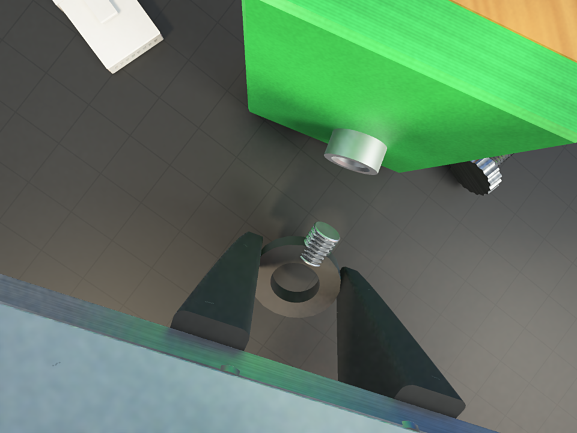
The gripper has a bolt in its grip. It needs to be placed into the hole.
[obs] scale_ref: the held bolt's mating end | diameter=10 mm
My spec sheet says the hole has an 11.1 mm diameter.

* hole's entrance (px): (350, 164)

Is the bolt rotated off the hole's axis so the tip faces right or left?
right
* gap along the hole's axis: 2.3 cm

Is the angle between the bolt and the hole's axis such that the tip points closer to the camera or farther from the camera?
closer

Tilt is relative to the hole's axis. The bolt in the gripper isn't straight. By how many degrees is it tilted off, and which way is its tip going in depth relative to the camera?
24°, tip toward the camera
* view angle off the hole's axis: 79°
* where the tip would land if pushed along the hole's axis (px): (352, 164)
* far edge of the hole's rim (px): (349, 167)

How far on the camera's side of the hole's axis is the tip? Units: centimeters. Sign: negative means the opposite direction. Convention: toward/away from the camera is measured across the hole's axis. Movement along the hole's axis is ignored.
0.2
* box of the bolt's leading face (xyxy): [314, 221, 340, 240]
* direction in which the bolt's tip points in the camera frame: [0.46, -0.77, -0.43]
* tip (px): (327, 230)
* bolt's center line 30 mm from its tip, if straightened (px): (294, 317)
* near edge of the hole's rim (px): (351, 161)
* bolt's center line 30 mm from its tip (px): (285, 293)
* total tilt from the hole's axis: 26°
